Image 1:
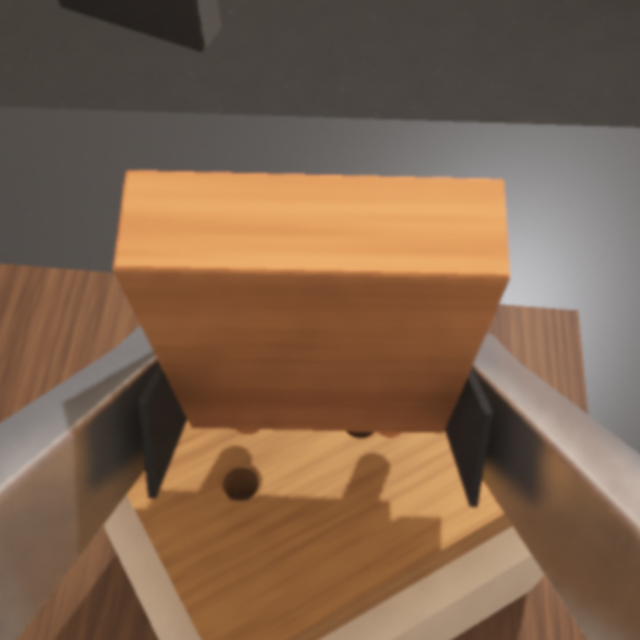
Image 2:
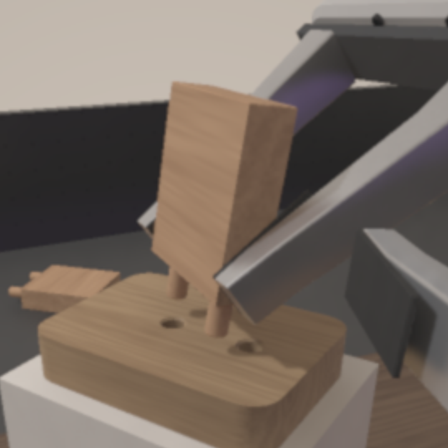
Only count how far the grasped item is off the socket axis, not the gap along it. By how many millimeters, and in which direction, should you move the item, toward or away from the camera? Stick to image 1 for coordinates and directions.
4.1 mm toward the camera
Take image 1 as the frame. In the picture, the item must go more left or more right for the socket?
More left
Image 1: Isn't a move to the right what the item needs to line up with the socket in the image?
No
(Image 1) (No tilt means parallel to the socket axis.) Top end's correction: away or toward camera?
away
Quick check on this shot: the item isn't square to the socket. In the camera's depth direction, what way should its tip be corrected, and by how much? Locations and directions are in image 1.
Toward the camera, 8°
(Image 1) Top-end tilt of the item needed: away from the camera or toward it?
The top end needs tilting 8° away from the camera.
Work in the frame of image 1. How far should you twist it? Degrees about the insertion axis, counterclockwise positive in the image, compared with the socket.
+32
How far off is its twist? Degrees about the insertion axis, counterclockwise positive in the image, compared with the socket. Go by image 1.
-32
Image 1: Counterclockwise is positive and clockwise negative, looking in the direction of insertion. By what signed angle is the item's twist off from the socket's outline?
-32°
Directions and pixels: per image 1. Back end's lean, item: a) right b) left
b
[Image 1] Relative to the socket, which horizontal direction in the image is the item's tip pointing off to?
Right
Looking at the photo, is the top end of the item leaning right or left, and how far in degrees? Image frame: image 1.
Left, 2°
